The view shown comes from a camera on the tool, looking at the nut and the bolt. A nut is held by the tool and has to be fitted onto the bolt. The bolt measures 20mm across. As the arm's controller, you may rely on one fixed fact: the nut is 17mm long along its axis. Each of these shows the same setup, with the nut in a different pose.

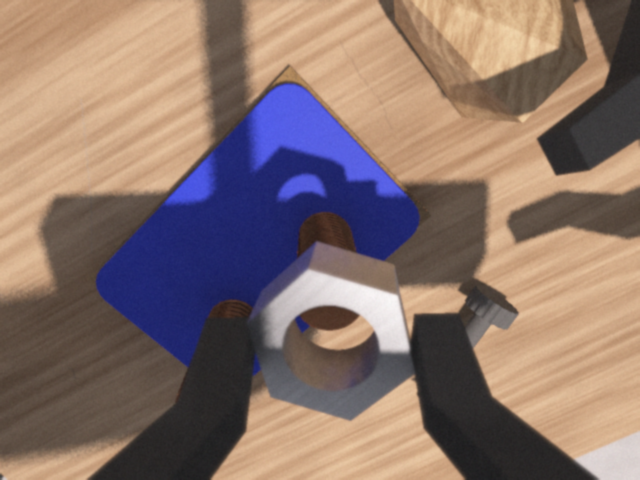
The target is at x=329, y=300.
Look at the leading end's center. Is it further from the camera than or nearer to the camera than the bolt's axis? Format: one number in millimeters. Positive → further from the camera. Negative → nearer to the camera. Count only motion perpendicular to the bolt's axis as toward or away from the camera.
-3

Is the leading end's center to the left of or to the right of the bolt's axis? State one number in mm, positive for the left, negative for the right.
-1
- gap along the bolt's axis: 14 mm

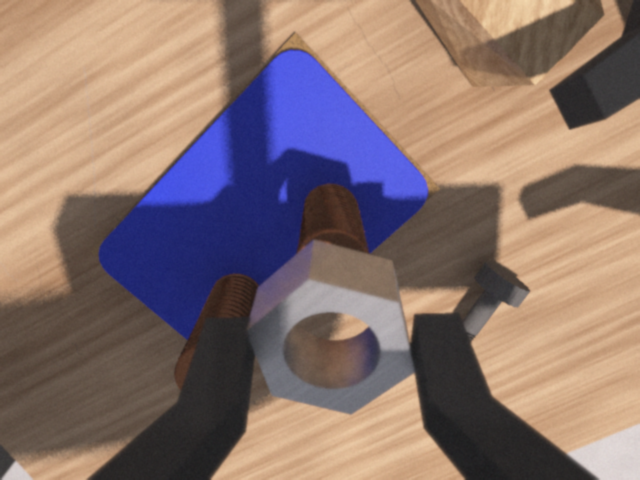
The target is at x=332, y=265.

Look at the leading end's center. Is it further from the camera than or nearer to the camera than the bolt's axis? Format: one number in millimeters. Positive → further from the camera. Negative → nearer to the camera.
5

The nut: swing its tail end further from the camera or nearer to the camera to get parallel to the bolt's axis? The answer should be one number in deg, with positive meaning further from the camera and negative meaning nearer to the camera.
-8
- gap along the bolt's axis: 13 mm

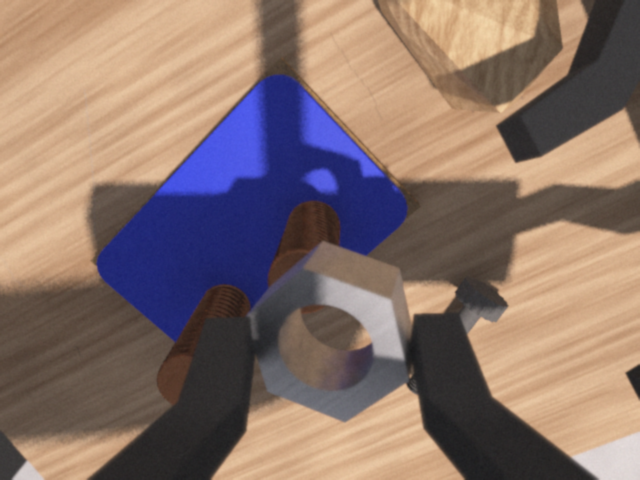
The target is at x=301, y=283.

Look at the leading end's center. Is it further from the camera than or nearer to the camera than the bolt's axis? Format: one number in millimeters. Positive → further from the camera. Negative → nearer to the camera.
-2

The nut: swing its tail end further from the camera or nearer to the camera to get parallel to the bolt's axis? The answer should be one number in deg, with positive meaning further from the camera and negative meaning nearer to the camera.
-1

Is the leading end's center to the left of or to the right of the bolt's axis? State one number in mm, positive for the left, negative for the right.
-11
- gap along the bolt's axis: 19 mm

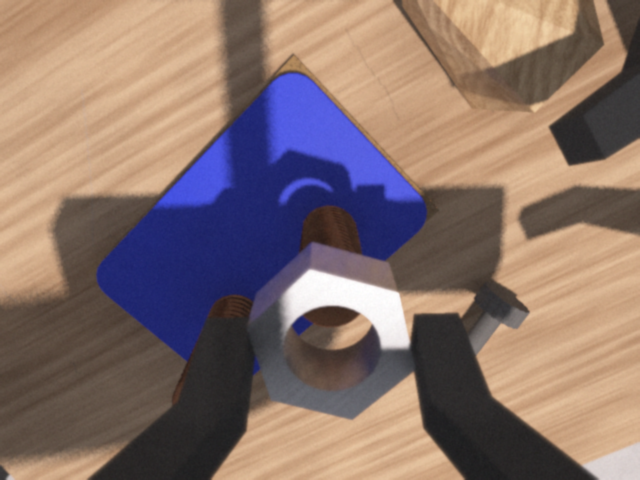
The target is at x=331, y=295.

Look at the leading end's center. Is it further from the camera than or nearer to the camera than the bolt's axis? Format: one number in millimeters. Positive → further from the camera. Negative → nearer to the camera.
0

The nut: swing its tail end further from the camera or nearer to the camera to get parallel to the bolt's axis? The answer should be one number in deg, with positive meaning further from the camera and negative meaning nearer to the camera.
0

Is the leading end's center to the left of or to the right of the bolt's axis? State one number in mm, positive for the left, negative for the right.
0
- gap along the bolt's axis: 9 mm

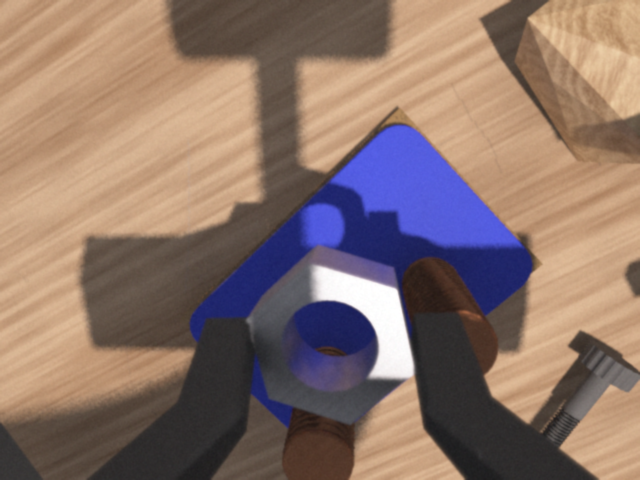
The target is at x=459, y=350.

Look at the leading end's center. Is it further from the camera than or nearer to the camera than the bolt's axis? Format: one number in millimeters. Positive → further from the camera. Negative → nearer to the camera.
-15

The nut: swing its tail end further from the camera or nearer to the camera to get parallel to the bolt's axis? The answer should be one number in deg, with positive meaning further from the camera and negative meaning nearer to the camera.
1

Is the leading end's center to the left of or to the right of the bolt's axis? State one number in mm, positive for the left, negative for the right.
28
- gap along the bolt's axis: 3 mm

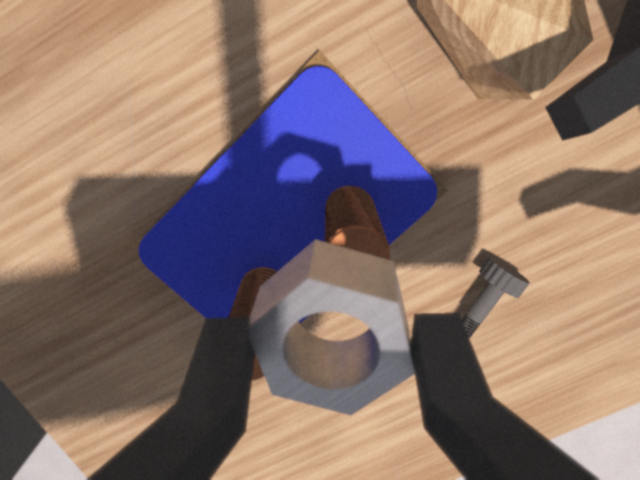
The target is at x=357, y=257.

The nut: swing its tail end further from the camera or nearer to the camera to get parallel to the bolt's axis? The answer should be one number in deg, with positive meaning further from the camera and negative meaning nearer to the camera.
-8

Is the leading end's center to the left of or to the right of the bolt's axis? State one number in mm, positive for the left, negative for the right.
7
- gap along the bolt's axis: 32 mm

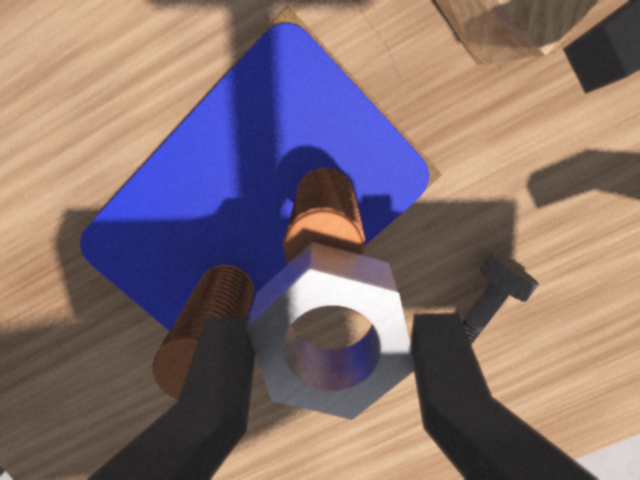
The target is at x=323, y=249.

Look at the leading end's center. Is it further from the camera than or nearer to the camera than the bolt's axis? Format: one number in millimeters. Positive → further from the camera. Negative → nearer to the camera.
15

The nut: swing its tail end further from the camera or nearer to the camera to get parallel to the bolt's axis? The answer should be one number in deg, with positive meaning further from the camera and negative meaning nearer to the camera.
0

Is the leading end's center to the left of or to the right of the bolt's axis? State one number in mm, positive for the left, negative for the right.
-2
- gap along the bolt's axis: 3 mm
